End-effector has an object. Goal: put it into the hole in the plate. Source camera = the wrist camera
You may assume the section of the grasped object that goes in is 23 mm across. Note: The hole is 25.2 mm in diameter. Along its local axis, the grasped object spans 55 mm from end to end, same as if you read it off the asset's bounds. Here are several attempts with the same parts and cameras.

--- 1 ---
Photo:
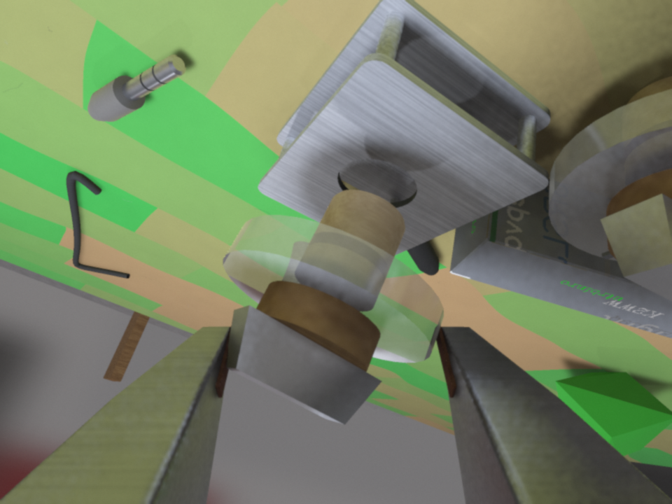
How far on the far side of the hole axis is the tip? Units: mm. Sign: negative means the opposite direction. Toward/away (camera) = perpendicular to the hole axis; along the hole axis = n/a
-4

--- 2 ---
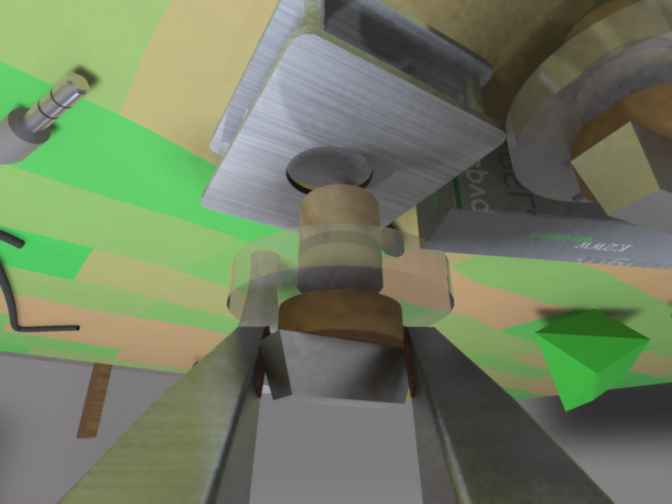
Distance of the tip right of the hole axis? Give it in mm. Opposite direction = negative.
3
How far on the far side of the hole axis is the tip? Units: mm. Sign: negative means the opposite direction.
6

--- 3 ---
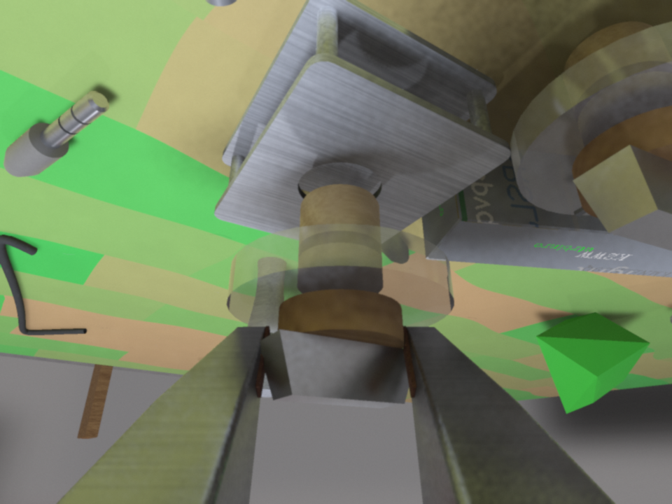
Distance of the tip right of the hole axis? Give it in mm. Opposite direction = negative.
0
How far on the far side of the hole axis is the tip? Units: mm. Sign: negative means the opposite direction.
0

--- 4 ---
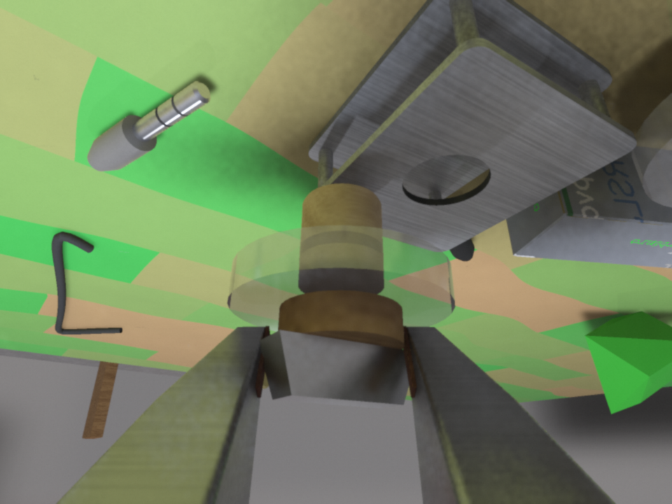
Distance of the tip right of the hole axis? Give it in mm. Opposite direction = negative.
-30

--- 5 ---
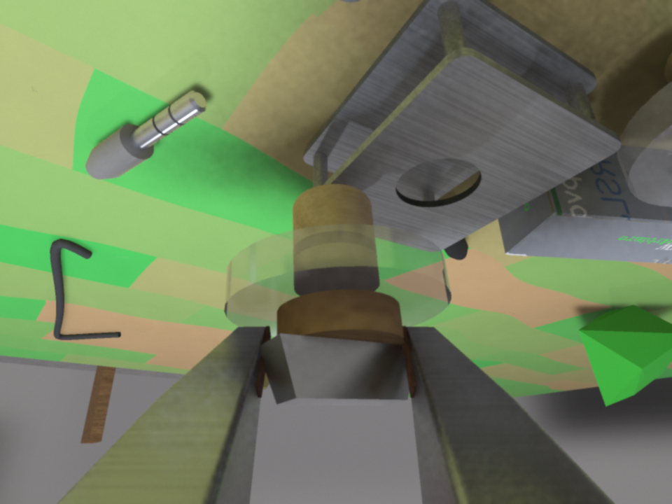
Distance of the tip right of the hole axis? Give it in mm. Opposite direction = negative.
-32

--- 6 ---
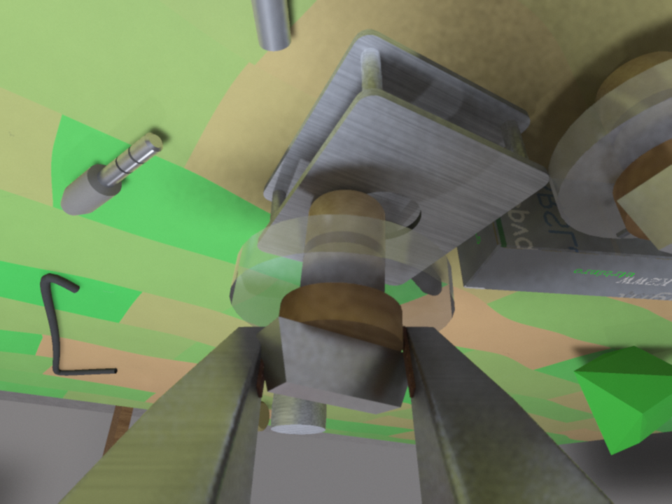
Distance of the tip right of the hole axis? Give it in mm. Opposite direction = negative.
-10
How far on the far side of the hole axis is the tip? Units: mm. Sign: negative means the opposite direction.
-4

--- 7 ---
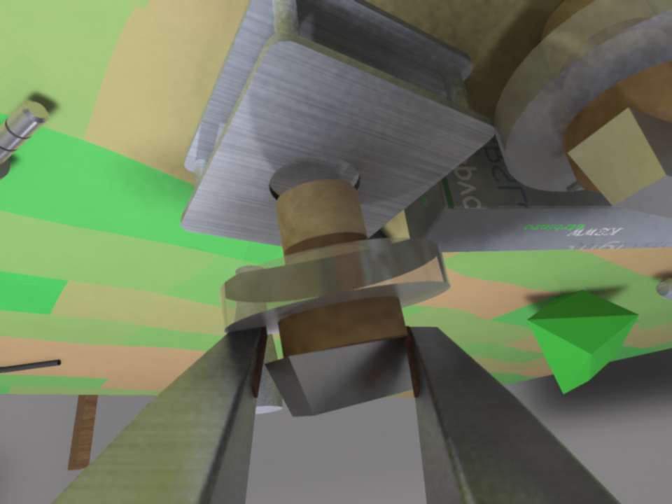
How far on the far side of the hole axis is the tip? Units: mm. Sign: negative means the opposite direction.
2

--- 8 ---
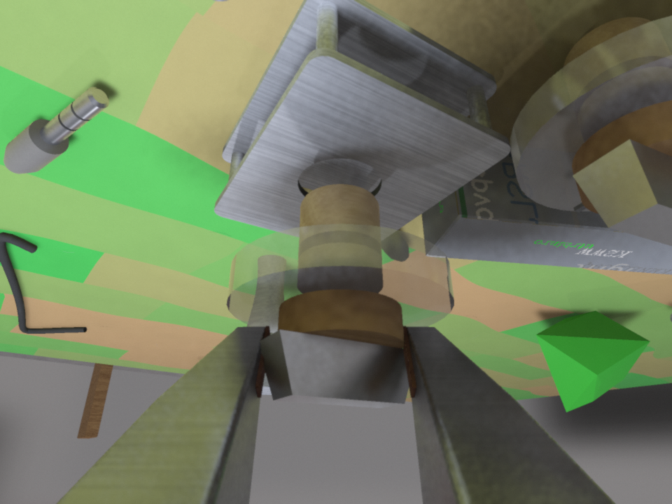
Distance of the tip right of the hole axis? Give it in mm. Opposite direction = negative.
0
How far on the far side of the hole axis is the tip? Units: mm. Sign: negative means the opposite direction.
0
